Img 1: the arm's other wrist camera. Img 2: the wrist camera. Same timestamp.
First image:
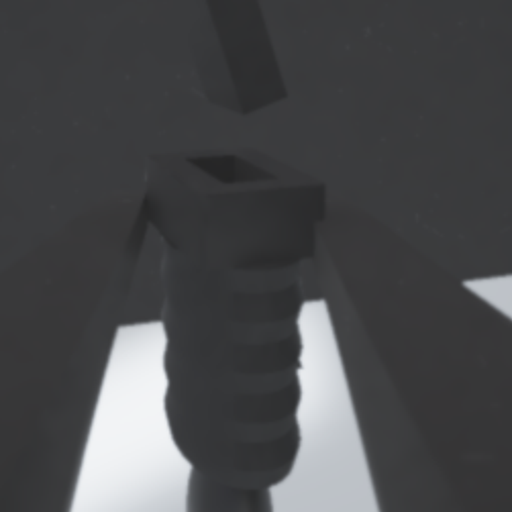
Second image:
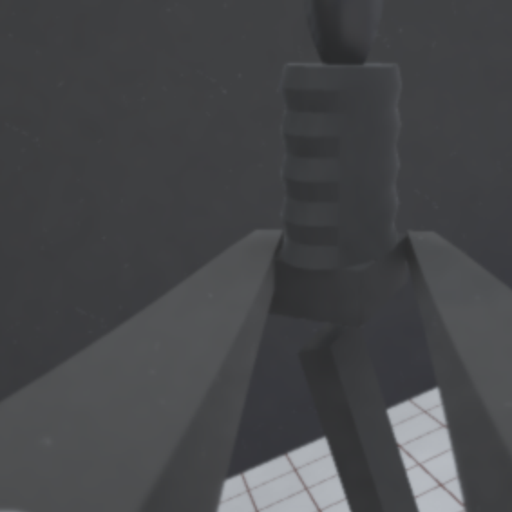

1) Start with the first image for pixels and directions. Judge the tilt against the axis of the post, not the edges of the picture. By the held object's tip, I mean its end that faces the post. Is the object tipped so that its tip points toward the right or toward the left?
Its tip points toward the right.
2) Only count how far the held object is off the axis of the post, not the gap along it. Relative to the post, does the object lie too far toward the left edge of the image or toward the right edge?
It lies too far toward the left edge.
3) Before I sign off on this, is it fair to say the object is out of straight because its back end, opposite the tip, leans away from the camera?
No
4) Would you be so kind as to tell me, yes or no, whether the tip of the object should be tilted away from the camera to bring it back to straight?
No
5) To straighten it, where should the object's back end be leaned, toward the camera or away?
It should be leaned away from the camera.
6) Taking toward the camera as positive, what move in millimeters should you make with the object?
-5.6 mm
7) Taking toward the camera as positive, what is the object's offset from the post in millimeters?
5.6 mm
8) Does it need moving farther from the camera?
Yes.
